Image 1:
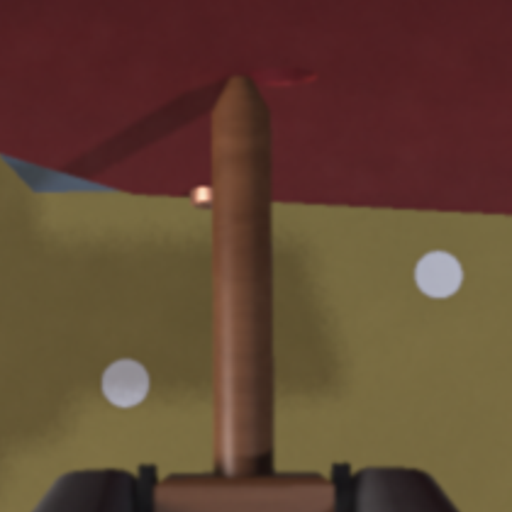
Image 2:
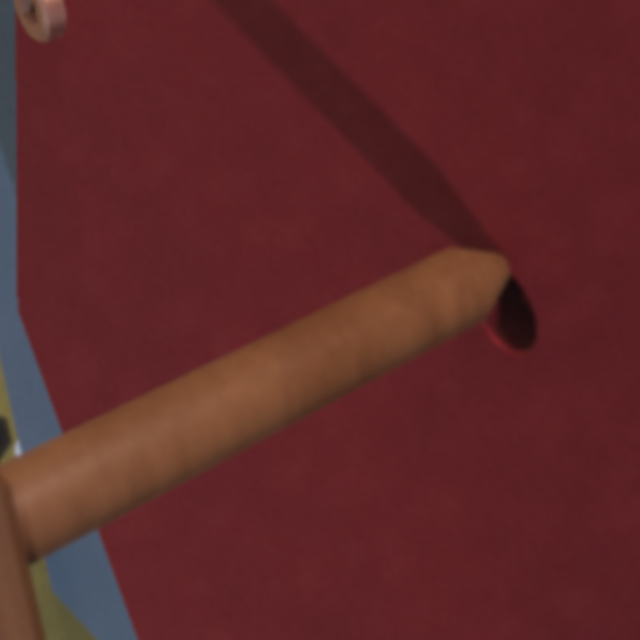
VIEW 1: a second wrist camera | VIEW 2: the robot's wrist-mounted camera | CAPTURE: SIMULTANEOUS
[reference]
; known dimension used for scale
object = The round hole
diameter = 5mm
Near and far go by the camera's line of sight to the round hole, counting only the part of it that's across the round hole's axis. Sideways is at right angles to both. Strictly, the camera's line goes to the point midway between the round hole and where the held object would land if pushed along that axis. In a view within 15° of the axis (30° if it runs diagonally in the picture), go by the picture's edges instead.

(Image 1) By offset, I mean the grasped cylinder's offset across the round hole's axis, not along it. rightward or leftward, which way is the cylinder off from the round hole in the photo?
leftward
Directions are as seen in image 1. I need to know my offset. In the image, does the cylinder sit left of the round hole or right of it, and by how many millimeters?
Left of it, 3 mm
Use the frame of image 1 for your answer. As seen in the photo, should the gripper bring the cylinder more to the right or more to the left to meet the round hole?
It should bring it more to the right.
